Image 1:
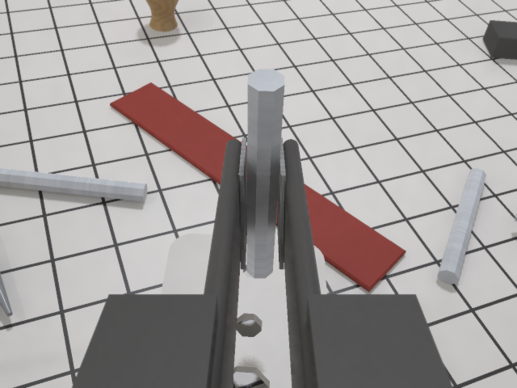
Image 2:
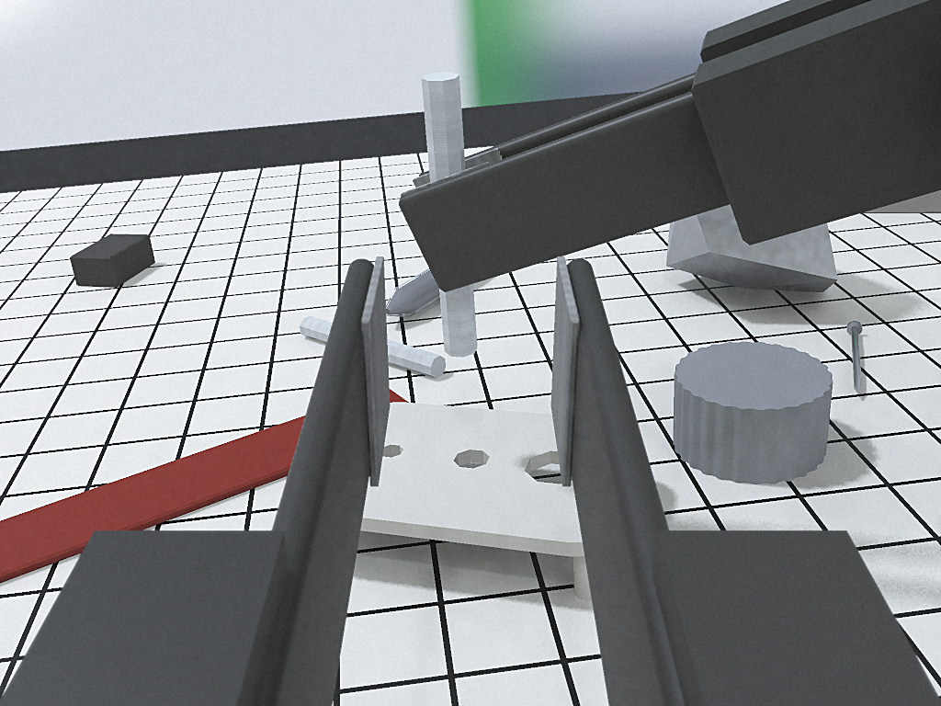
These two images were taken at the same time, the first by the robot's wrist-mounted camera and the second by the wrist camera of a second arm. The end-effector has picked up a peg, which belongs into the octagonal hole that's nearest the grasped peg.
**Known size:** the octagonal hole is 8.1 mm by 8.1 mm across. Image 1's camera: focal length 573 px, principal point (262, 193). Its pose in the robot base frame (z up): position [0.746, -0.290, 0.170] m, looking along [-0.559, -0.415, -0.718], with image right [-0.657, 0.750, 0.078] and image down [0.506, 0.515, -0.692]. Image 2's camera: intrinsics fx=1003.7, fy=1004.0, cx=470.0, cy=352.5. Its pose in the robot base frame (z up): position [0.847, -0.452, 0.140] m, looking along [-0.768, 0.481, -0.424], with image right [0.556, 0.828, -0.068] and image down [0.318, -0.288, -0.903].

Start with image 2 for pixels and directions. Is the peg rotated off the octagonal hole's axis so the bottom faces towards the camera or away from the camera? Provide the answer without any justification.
Away
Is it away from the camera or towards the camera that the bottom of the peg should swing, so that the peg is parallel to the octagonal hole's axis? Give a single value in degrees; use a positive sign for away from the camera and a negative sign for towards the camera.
-3.4
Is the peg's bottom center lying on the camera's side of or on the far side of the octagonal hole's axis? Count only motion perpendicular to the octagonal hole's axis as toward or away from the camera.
Far side
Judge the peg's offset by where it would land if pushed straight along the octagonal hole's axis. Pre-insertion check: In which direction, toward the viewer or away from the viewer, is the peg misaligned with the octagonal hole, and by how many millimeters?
Away from the viewer, 1.4 mm
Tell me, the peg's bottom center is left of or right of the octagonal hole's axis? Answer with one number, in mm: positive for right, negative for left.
-0.4
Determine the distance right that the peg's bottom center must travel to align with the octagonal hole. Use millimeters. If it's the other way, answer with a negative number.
0.4
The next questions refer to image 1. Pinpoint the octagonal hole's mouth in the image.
(248, 325)
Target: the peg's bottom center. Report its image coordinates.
(259, 267)
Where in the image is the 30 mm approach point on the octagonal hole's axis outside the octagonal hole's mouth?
(255, 265)
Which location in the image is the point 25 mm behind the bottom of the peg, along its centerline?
(261, 206)
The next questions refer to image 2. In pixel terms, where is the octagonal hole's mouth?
(471, 458)
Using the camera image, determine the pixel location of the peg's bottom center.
(461, 349)
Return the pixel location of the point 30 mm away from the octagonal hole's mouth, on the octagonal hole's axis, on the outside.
(462, 344)
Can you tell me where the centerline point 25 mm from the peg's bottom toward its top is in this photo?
(453, 247)
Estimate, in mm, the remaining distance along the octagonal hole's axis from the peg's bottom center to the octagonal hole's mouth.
28.0 mm
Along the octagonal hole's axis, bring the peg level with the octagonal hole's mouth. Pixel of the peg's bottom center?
(469, 455)
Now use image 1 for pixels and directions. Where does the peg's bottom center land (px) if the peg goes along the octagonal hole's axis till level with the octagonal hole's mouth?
(252, 322)
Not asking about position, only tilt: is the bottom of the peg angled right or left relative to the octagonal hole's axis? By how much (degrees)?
3.0° right
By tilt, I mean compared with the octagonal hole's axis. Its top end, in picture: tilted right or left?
left
